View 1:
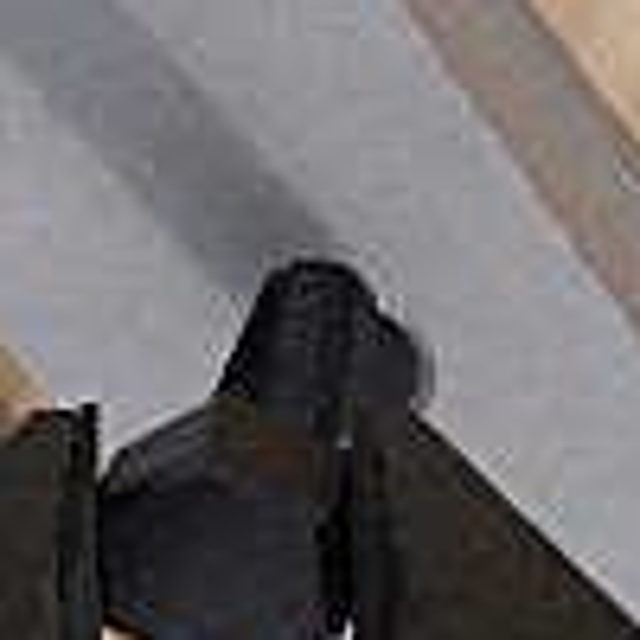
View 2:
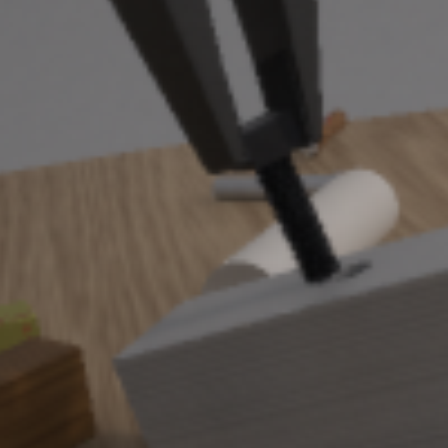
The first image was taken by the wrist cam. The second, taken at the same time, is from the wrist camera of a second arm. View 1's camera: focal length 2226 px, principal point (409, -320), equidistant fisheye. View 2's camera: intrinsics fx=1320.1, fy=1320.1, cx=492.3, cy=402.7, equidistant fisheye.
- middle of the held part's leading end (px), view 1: (319, 312)
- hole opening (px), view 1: (345, 375)
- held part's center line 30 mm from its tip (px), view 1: (222, 554)
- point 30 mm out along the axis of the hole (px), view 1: (319, 611)
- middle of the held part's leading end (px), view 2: (323, 274)
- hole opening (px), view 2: (343, 273)
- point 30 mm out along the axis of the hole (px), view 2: (289, 127)
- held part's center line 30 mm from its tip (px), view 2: (259, 136)
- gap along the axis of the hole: 0.6 mm
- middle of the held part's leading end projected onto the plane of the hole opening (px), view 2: (324, 277)
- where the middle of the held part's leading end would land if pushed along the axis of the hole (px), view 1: (319, 308)
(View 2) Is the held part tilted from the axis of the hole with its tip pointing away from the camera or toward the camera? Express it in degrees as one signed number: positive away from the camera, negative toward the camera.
5
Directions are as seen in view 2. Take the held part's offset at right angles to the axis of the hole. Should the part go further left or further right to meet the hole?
right
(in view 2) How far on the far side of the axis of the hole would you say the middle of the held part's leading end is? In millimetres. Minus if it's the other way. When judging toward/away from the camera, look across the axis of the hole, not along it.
3.2
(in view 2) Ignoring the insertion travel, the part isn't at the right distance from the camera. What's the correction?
Bring it closer to the camera.
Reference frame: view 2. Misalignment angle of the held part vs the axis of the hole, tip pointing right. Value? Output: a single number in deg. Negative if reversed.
4
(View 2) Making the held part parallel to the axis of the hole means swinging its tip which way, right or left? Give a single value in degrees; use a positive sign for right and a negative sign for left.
-4
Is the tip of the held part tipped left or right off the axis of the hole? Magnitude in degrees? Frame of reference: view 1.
right, 6°
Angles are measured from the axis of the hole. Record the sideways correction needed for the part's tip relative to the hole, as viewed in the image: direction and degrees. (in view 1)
Left, 6°
